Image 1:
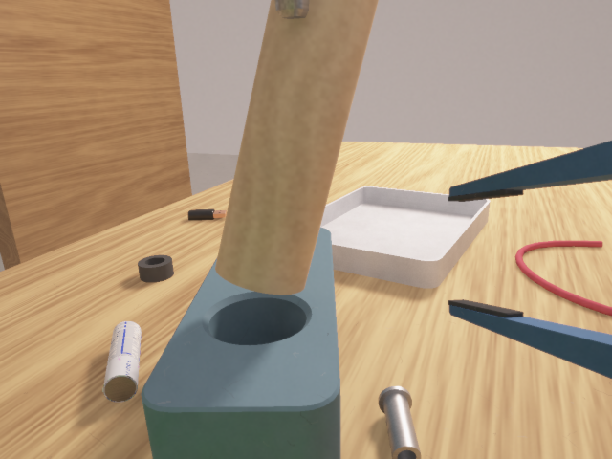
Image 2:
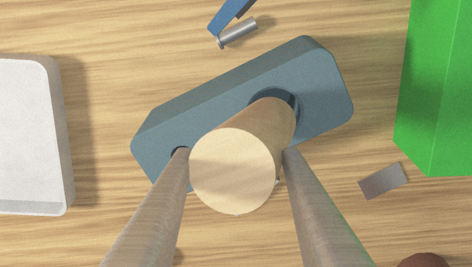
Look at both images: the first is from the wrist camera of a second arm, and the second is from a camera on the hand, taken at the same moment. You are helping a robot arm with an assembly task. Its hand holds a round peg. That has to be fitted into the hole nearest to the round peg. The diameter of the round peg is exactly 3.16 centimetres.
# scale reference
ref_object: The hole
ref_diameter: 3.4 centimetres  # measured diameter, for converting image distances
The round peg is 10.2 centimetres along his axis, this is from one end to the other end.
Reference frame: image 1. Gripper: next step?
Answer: Swing the round peg's back end 16.1° left and 4.2° toward the camera, pivoting on its leading end. Move the round peg 2.0 mm left and 3.6 mm toward the camera. Then slide it straight in.
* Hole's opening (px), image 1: (257, 315)
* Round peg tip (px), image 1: (260, 275)
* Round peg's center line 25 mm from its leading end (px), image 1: (276, 206)
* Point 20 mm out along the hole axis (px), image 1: (253, 262)
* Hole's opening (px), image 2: (274, 114)
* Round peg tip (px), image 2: (270, 122)
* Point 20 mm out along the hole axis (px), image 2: (277, 125)
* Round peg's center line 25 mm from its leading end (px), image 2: (263, 130)
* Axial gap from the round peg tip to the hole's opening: 13.2 mm
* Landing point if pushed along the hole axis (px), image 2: (268, 115)
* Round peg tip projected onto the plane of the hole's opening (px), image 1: (263, 309)
